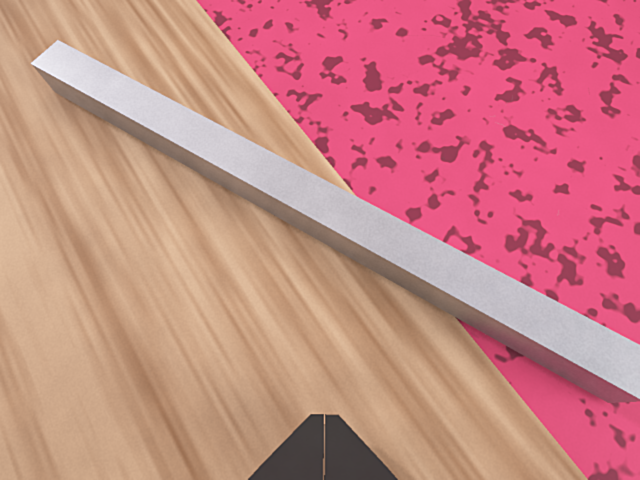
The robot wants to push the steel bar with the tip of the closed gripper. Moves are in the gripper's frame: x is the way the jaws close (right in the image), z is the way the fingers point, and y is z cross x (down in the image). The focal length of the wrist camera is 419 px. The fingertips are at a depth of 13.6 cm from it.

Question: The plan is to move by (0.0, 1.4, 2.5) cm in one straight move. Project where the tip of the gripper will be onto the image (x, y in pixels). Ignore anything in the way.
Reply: (324, 424)

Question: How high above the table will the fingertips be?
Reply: -2.0 cm

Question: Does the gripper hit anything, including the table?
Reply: Yes.

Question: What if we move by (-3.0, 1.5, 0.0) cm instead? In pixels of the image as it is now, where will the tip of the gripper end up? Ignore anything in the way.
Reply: (231, 466)

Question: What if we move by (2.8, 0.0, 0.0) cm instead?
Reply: (409, 427)
